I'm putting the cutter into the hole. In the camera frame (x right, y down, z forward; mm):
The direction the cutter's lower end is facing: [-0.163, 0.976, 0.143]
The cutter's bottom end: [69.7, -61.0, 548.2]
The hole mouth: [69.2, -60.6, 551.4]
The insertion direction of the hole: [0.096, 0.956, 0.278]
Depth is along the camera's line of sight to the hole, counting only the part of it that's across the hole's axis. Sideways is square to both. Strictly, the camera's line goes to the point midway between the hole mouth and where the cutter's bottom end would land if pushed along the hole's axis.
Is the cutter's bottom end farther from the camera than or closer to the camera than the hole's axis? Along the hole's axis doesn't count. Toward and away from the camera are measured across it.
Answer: closer
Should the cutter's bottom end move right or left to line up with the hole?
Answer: left
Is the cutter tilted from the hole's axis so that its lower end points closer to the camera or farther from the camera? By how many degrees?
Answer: closer, 10°
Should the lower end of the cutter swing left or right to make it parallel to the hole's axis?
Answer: right
